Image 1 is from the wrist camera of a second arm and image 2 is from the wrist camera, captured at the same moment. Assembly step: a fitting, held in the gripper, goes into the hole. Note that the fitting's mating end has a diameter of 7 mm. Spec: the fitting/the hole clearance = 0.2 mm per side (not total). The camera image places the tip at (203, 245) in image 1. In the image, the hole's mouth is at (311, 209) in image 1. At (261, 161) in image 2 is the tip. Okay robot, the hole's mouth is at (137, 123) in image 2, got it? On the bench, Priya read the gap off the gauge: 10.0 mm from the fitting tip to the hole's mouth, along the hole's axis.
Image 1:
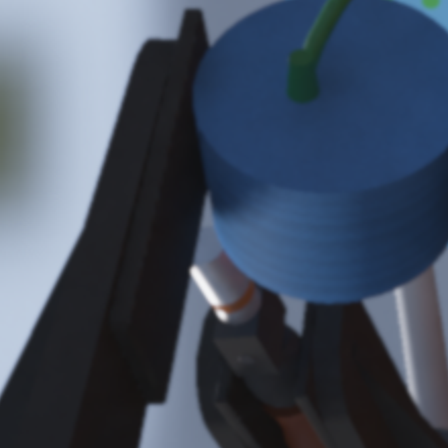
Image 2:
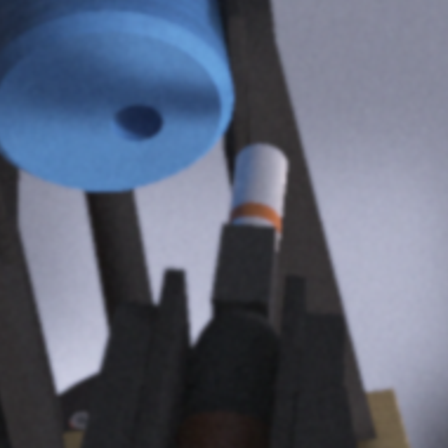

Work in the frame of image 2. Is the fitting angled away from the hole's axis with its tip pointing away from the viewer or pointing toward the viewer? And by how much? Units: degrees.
away, 4°
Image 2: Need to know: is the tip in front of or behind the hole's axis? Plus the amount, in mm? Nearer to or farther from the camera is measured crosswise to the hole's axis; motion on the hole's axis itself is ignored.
behind, 0.4 mm
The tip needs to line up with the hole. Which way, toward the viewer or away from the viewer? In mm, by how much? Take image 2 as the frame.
toward, 0.4 mm
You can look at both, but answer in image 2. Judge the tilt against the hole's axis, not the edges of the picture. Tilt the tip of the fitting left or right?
Left
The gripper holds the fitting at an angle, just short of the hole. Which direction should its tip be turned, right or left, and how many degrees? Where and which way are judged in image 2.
Left, 13 degrees
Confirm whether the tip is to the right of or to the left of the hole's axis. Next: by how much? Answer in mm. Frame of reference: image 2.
right, 16.5 mm
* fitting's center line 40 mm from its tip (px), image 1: (281, 371)
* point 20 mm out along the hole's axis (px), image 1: (317, 290)
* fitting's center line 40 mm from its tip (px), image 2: (231, 403)
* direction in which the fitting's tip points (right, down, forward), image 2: [0.04, -0.73, 0.68]
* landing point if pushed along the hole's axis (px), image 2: (252, 110)
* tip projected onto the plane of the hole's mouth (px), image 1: (195, 203)
